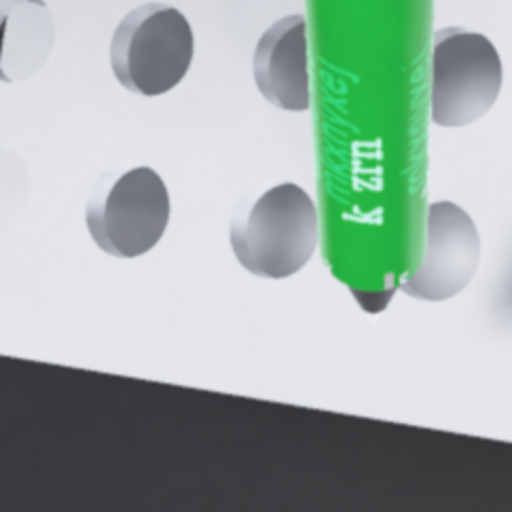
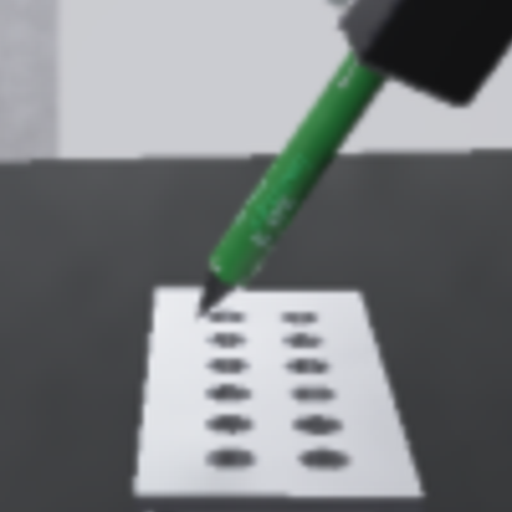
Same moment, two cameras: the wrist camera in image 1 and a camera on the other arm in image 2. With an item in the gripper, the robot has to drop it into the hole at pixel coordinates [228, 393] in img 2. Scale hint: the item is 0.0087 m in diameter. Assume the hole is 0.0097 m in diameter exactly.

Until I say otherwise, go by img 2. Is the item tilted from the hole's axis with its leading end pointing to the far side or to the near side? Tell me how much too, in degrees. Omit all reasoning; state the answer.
17 degrees to the far side

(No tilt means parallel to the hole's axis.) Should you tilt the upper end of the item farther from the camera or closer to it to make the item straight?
farther

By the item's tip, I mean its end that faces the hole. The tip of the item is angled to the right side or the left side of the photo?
It is angled to the left side.

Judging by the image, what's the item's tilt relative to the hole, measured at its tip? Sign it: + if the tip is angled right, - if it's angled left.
-29°

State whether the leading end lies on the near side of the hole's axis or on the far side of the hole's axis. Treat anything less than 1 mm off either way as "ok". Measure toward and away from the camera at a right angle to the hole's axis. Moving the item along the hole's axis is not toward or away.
Near side

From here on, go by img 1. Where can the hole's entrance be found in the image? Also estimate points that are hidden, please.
(431, 249)

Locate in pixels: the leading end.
(373, 317)

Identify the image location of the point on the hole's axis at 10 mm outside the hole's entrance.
(393, 243)

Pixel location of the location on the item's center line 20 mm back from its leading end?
(372, 195)

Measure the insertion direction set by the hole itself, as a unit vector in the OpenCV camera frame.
[0.38, 0.17, 0.91]

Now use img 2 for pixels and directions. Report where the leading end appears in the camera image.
(195, 319)

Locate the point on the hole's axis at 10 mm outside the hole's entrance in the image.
(229, 344)

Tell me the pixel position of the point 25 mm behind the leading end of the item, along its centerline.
(261, 223)

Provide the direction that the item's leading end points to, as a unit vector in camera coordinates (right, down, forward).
[-0.50, 0.76, 0.41]

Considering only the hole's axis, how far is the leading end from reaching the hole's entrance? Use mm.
15.4 mm

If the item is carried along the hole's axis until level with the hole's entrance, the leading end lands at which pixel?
(194, 395)

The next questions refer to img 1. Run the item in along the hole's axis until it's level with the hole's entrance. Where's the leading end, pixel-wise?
(435, 322)

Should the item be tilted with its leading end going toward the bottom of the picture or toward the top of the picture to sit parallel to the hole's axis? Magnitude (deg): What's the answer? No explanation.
29 degrees up

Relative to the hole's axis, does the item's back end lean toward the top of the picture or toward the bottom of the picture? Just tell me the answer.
Up
